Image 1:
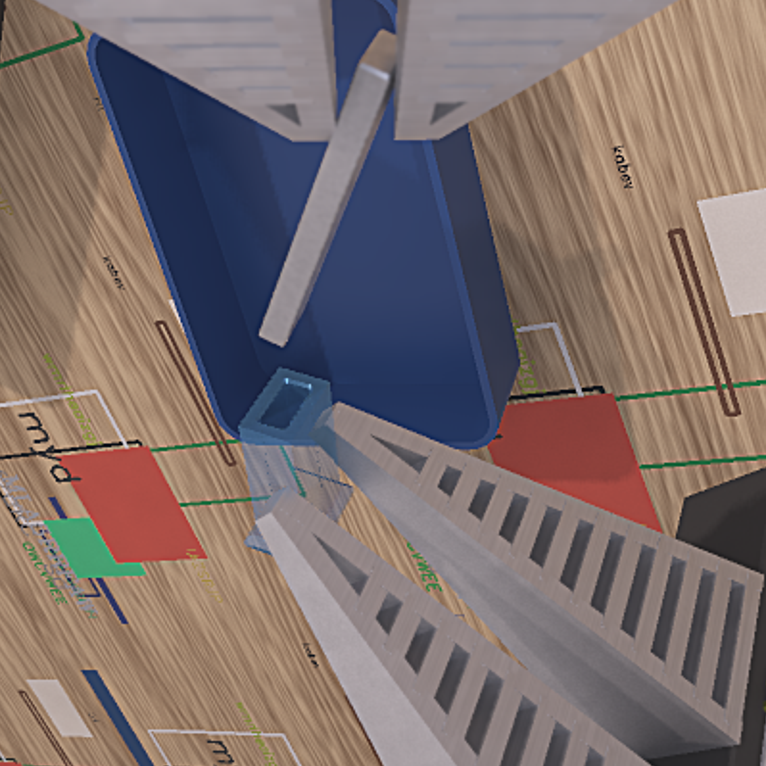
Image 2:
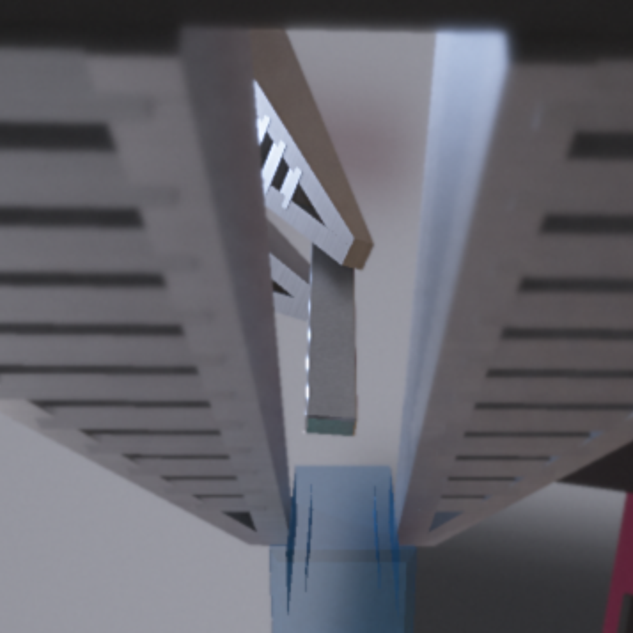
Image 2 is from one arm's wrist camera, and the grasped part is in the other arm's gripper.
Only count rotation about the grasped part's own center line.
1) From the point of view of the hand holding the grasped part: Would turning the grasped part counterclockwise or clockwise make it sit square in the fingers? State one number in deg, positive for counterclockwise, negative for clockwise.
+20
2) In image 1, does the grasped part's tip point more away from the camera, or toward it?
Away
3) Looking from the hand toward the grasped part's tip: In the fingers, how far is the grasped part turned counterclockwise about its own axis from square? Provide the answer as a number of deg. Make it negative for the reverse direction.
-20
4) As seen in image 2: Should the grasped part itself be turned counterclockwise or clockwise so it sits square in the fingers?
Clockwise
